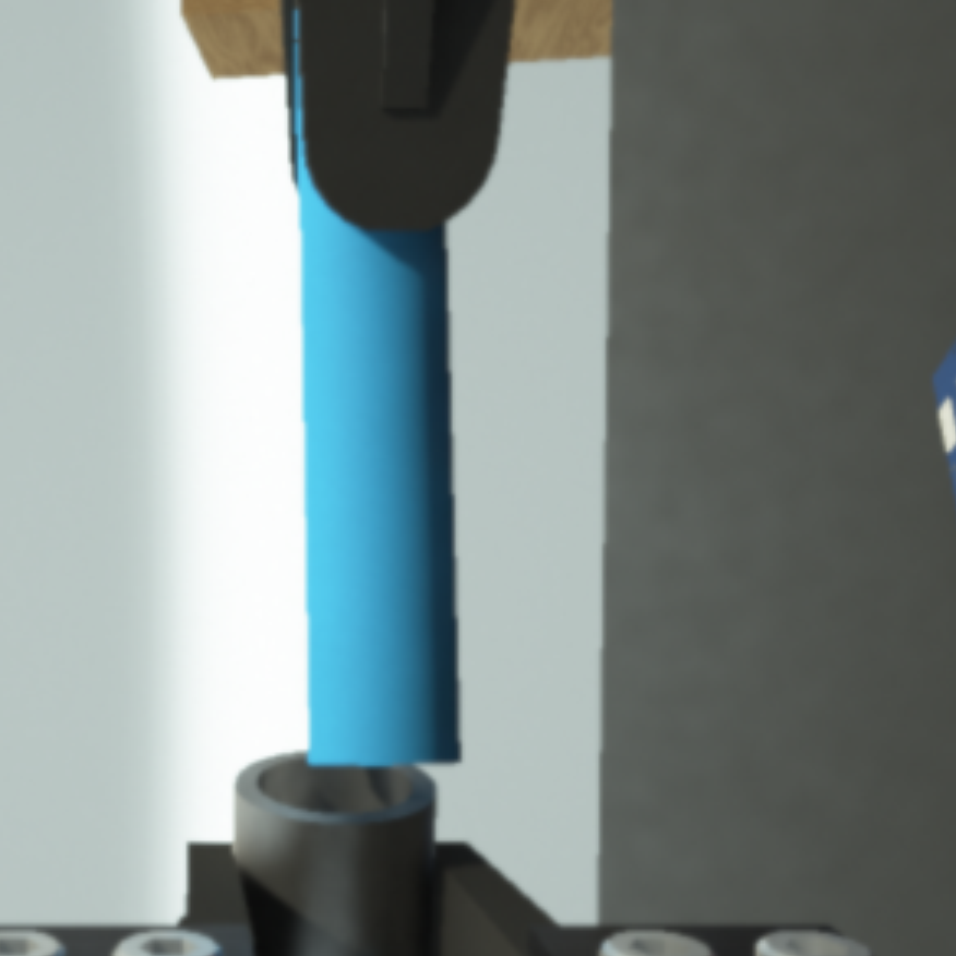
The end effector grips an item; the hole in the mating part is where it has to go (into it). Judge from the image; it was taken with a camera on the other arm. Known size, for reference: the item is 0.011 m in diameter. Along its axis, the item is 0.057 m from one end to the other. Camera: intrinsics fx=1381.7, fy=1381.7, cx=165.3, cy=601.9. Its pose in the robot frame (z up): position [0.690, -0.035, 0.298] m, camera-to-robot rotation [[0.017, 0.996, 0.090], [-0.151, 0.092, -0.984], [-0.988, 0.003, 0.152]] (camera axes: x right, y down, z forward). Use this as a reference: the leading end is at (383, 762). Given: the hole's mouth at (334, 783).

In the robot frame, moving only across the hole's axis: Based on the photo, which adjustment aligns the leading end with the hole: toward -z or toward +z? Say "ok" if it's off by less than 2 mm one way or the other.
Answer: +z
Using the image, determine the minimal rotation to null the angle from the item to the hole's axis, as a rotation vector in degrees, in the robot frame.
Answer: [0, -3, -19]
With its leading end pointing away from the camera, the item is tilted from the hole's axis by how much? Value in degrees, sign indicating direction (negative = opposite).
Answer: -18.9
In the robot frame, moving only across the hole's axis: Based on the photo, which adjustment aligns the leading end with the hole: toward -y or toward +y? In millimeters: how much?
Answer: 0 mm
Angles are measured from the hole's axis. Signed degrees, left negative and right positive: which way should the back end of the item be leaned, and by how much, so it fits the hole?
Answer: +2.8°
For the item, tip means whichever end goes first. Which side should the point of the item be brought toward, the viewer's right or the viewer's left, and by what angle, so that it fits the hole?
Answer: The viewer's left, 2.8°
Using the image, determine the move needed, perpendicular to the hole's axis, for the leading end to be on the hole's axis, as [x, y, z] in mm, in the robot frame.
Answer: [-0.2, -0.4, 3.5]
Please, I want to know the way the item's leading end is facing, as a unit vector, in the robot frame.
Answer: [0.98, 0.18, -0.02]
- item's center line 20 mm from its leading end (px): (377, 491)
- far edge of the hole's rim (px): (336, 756)
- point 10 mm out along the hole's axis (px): (337, 653)
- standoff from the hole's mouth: 2 mm
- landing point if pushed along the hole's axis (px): (383, 788)
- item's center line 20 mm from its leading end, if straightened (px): (392, 491)
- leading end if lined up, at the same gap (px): (335, 758)
